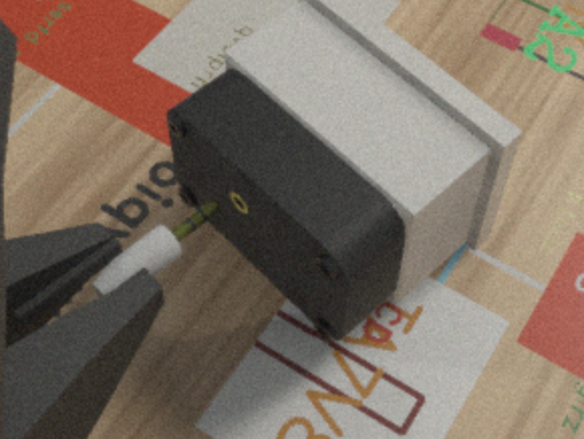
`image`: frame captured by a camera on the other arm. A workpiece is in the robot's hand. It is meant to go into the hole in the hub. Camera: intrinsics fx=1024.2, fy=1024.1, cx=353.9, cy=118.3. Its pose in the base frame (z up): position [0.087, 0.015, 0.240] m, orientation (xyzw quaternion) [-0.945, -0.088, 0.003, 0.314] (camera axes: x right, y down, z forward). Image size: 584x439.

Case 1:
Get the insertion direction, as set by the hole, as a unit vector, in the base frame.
[0.58, 0.81, 0.00]
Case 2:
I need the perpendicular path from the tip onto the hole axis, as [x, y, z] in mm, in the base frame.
[2.2, -1.6, -1.2]
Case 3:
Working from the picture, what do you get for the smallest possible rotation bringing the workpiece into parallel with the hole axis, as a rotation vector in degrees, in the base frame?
[0, 0, 0]
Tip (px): [217, 204]
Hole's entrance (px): [239, 202]
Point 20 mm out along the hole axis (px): [173, 253]
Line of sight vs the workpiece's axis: 72.4 degrees
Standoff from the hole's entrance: 4.6 mm
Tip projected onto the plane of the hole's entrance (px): [231, 193]
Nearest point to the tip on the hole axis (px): [224, 214]
